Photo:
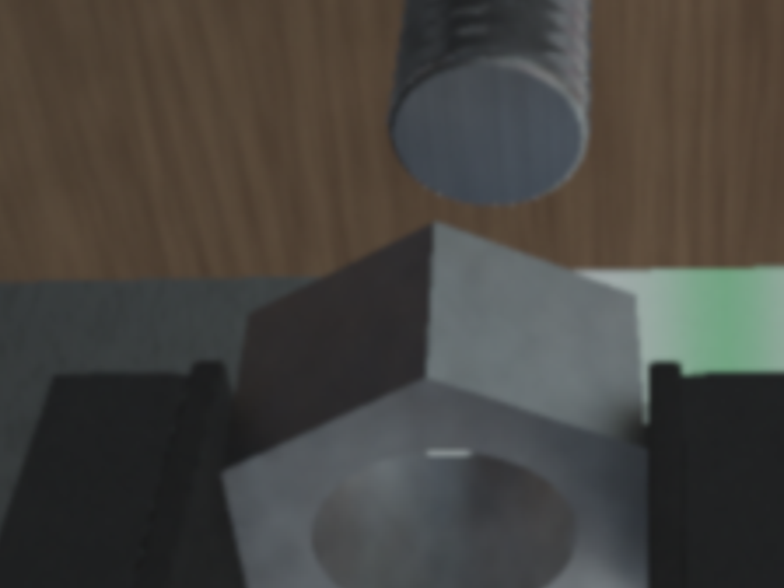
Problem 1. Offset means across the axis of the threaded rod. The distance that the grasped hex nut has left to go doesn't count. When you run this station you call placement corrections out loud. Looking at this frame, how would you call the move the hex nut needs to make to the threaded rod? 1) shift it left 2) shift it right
2

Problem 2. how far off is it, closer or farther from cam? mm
farther, 2.6 mm

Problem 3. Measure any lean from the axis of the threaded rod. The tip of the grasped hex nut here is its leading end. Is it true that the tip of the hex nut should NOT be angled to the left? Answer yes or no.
yes

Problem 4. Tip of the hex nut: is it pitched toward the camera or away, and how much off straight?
Away, 2°

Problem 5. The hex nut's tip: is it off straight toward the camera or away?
Away, by 2°.

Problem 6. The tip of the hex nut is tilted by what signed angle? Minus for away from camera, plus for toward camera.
-2°
